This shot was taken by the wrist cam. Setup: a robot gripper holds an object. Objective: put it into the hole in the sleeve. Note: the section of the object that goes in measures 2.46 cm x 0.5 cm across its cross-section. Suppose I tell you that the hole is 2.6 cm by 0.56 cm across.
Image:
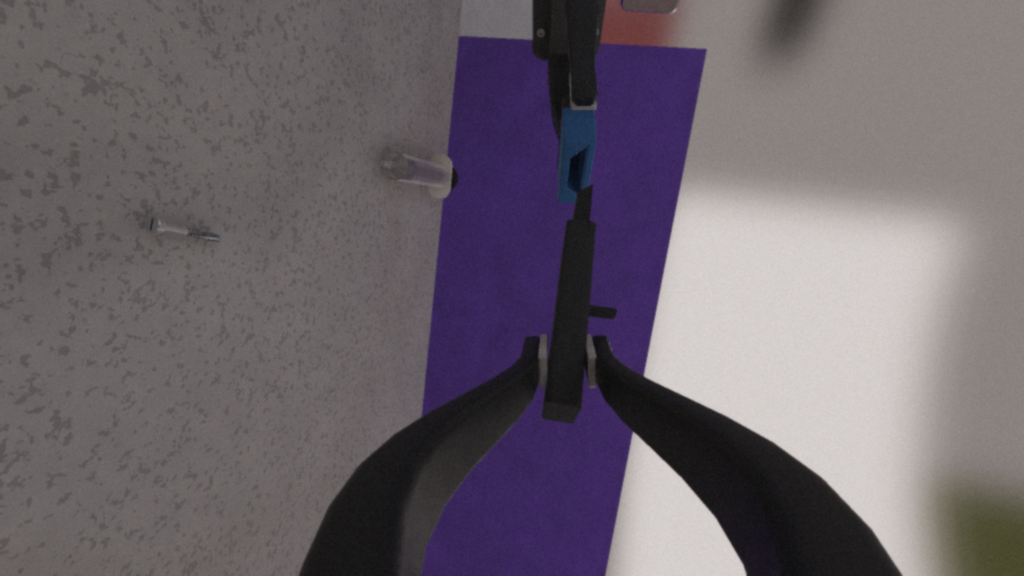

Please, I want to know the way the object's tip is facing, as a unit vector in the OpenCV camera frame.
[0.16, -0.88, 0.46]

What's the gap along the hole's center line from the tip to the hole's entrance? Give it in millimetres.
15 mm

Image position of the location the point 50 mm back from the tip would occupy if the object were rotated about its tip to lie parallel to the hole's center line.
[588, 326]

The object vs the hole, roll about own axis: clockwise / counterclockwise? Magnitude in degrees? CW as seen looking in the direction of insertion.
clockwise, 1.2°

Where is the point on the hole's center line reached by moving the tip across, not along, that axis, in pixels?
[577, 204]

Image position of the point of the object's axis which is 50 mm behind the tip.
[569, 325]

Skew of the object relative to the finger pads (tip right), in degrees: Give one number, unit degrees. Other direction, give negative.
+7.2

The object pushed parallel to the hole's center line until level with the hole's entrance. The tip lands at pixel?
[579, 174]

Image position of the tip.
[581, 204]

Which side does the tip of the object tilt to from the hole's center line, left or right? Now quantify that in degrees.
right, 7.1°

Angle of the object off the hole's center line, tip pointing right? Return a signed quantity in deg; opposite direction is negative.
+7.1
